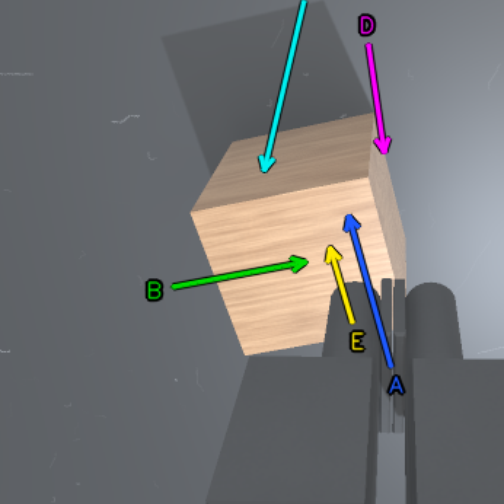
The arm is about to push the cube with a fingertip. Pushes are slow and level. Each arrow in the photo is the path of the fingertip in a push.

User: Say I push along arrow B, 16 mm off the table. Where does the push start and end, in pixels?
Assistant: From (173, 286) to (304, 262)

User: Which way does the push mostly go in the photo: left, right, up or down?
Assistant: right

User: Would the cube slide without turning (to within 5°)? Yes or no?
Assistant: No
